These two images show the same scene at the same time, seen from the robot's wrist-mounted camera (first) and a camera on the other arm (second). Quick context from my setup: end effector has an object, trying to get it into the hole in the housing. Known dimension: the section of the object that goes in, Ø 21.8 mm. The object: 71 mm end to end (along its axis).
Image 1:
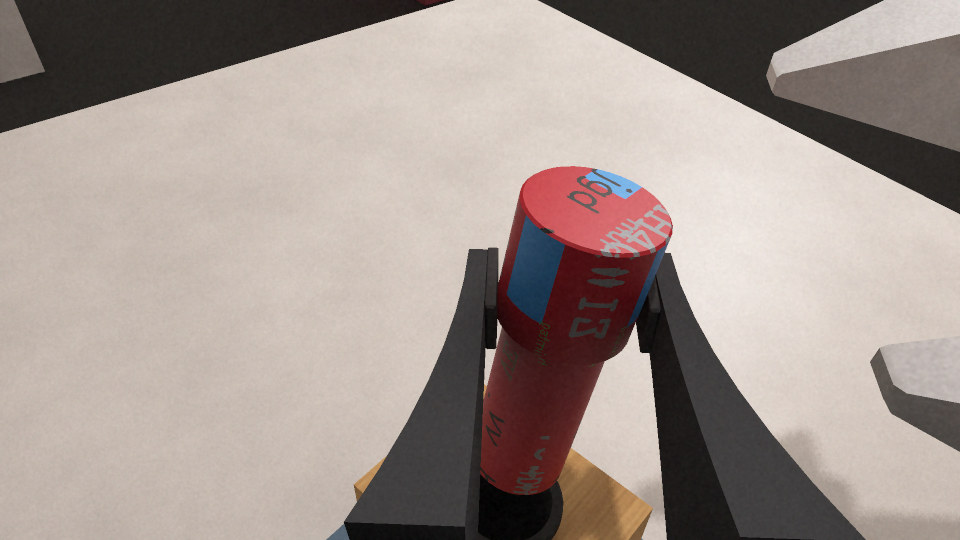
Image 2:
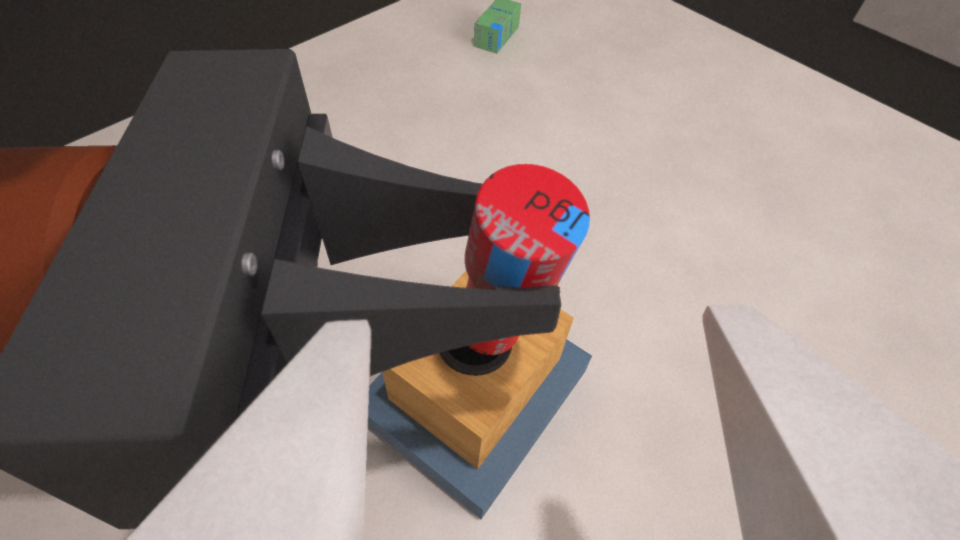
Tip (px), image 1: [517, 454]
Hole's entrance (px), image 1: [506, 498]
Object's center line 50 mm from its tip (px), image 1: [568, 296]
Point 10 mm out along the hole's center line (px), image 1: [508, 476]
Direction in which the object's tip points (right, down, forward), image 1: [-0.16, 0.77, 0.62]
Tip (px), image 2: [489, 324]
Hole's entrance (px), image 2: [474, 337]
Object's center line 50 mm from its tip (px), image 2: [516, 252]
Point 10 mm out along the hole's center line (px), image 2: [475, 323]
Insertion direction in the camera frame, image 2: [-0.02, 0.59, 0.81]
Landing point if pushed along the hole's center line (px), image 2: [487, 341]
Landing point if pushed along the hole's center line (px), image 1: [514, 482]
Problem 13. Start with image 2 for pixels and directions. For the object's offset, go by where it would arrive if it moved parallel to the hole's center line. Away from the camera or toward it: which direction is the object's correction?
Away from the camera.
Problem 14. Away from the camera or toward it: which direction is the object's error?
Toward the camera.
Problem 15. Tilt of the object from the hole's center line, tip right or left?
Left
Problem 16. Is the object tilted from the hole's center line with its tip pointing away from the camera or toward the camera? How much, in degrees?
Away, 7 degrees
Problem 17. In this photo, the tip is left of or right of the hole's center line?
Right
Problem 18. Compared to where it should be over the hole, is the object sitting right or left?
right
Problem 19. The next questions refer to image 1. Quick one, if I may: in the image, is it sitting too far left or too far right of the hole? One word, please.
right
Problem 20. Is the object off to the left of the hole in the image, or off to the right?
It's off to the right.
